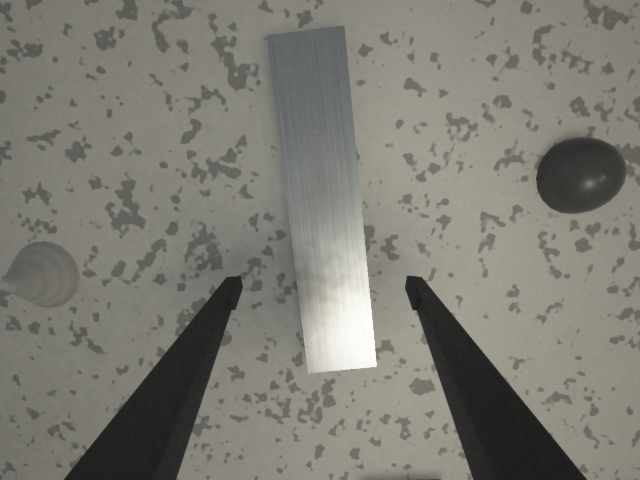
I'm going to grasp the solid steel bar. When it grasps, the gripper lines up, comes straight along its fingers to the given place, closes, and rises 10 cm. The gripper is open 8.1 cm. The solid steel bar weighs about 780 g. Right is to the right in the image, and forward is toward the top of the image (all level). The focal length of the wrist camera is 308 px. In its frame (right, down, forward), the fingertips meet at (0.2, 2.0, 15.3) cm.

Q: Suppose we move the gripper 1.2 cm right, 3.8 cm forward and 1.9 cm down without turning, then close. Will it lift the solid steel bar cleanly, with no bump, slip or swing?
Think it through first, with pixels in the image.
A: Open fingertips: (271, 205) and (420, 204)
Their height above the table: 0.8 cm
Way in: clear.
The fingers overlap it by 0.9 cm from their tips.
Width at the pads: 3.8 cm
Once gripped, the pads press on it head-on.
Weight: about 780 g
Center of mass: (324, 210)
The pads can hold that.
Answer: Yes
